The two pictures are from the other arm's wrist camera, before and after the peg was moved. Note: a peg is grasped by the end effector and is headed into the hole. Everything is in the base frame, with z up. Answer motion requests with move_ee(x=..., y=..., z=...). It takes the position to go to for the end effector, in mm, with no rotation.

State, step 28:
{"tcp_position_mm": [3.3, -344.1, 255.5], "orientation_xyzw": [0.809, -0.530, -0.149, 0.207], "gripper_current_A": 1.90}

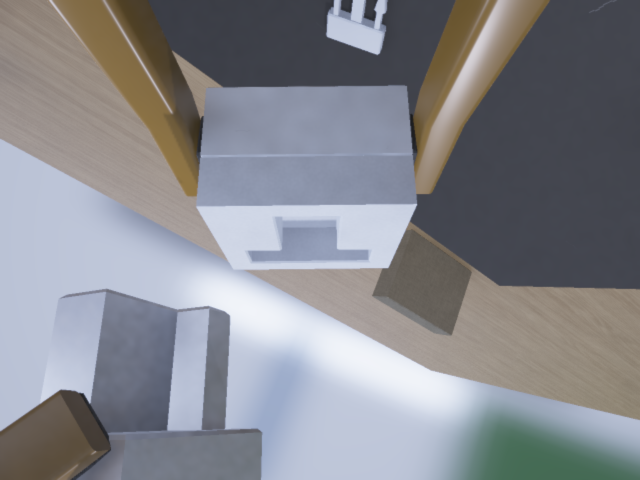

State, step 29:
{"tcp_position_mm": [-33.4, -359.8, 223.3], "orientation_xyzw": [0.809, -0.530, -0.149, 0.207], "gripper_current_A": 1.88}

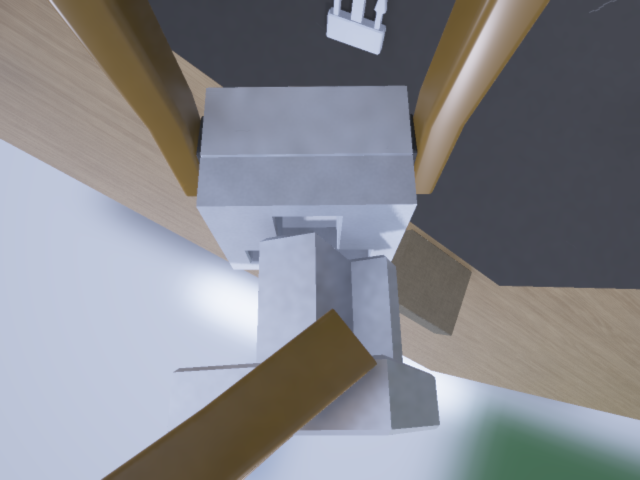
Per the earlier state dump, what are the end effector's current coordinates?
[-33.4, -359.8, 223.3]
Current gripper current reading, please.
1.88 A
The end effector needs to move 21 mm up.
move_ee(x=-33.4, y=-359.8, z=244.3)
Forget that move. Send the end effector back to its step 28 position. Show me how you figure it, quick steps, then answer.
Now at [-33.4, -359.8, 223.3]
Move by [36.7, 15.7, 32.2]
x: -33.4 + 36.7 = 3.3
y: -359.8 + 15.7 = -344.1
z: 223.3 + 32.2 = 255.5
Answer: move_ee(x=3.3, y=-344.1, z=255.5)
